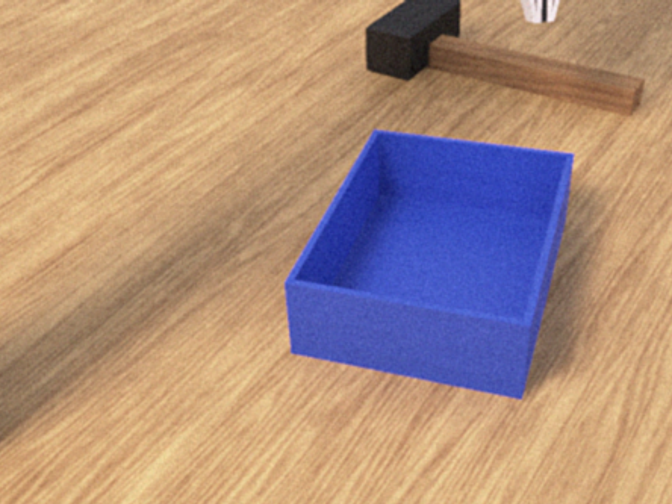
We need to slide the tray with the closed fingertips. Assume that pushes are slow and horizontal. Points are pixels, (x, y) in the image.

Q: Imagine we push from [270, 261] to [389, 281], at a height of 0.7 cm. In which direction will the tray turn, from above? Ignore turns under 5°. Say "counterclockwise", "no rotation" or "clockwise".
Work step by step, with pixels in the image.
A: In the image, it goes mostly right.
The center of mass is at [439, 259]. Projected to the push's height, it's at [438, 272].
The push's line passes below the center of mass.
Pushing right, below the center of mass, turns it counterclockwise.
Answer: counterclockwise
